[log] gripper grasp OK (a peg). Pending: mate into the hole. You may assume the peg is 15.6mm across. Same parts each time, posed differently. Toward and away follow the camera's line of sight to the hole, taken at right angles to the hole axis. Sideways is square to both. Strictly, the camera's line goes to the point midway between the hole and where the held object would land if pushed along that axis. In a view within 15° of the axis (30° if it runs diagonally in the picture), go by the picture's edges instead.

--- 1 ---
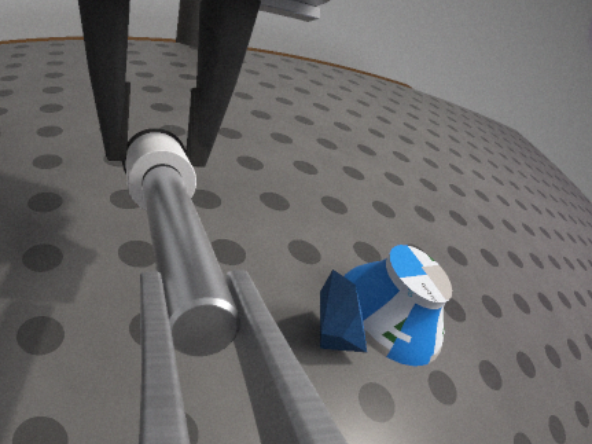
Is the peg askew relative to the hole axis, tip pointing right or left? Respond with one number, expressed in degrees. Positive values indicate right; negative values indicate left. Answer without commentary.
0

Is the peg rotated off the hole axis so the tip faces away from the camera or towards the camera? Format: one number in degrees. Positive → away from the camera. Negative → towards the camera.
0
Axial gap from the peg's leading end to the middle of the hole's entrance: 2.0 mm

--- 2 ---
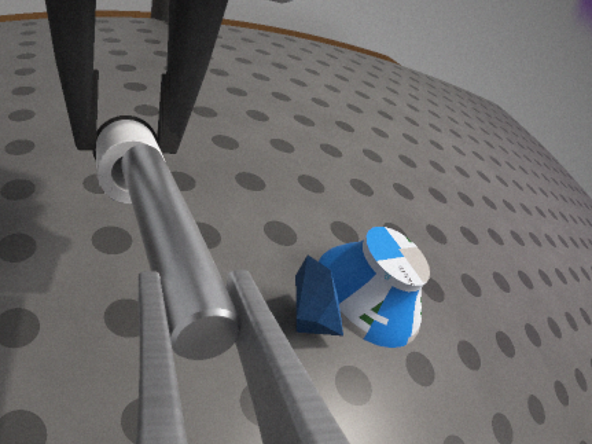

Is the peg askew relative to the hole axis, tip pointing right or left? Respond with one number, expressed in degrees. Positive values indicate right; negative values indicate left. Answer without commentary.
-2

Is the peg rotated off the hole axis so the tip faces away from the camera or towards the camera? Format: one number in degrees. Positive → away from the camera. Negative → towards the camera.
-4
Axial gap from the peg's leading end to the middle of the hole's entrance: 2.8 mm

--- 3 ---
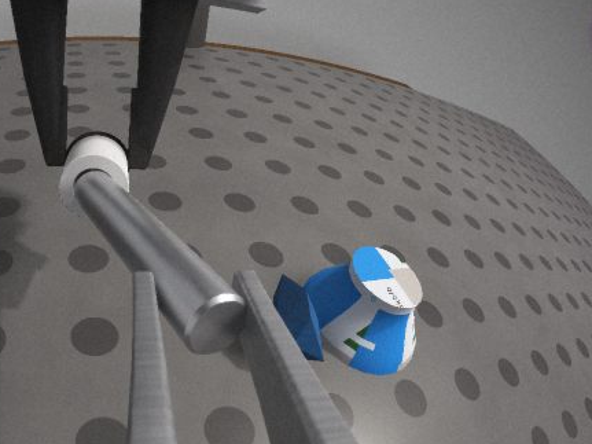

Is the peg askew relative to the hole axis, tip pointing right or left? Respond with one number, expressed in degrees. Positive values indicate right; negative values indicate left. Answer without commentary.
-19

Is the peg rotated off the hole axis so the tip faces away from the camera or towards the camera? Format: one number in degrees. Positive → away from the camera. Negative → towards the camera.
4
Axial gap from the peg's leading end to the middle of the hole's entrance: 2.5 mm

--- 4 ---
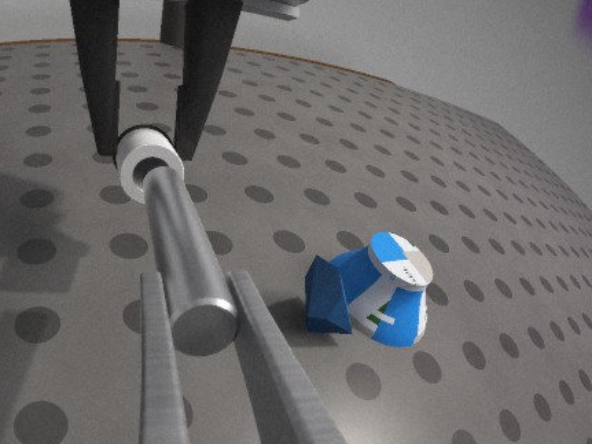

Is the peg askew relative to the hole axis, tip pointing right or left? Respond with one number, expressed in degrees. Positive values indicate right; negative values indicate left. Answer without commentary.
2
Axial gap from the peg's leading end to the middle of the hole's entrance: 12.1 mm

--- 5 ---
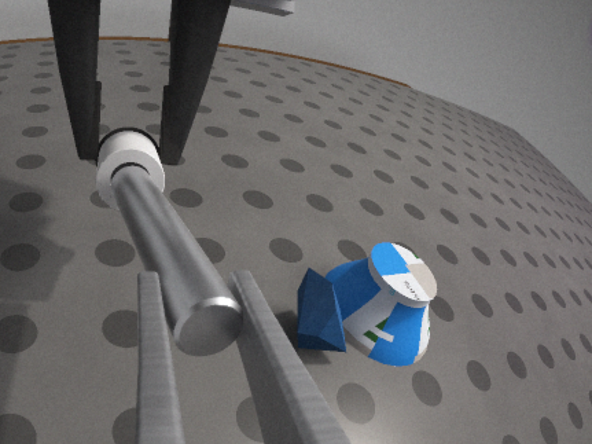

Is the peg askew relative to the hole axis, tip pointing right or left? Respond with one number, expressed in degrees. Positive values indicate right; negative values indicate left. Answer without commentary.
-9

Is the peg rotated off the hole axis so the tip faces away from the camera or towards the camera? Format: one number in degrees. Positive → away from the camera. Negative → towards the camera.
-1
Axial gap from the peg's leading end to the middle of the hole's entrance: 3.4 mm
